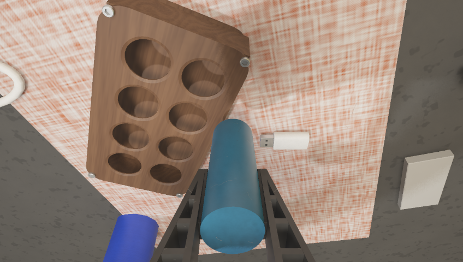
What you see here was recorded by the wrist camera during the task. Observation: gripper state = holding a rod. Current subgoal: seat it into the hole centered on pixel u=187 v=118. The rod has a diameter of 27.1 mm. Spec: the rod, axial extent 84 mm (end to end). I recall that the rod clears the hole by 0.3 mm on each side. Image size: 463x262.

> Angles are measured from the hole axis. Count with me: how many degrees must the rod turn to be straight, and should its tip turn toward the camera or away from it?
16 degrees, toward the camera.

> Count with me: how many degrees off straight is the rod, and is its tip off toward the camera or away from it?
16 degrees, away from the camera.

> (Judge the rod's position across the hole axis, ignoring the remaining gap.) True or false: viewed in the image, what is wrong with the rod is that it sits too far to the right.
True

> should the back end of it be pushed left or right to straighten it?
right

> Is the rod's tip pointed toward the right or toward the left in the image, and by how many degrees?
Toward the right, 2°

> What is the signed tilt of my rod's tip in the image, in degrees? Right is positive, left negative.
2°
